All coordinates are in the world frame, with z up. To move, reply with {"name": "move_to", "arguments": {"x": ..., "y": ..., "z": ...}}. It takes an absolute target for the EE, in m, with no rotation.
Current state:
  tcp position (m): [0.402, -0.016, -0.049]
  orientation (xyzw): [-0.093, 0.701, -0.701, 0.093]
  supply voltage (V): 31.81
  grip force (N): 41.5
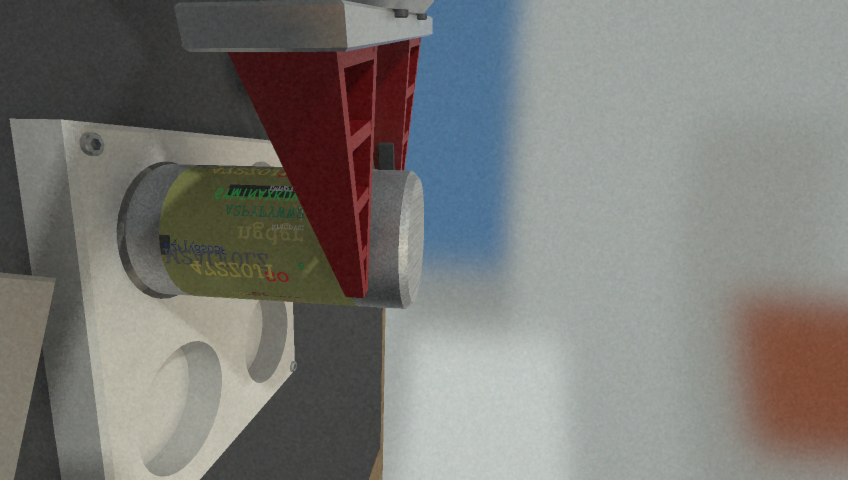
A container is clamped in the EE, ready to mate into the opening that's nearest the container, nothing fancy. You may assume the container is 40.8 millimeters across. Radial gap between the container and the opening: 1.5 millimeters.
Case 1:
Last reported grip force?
41.5 N

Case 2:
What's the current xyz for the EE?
[0.402, -0.016, -0.049]

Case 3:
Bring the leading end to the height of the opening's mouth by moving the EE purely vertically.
{"name": "move_to", "arguments": {"x": 0.402, "y": -0.016, "z": -0.050}}

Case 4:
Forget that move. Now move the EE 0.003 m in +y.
{"name": "move_to", "arguments": {"x": 0.402, "y": -0.013, "z": -0.049}}
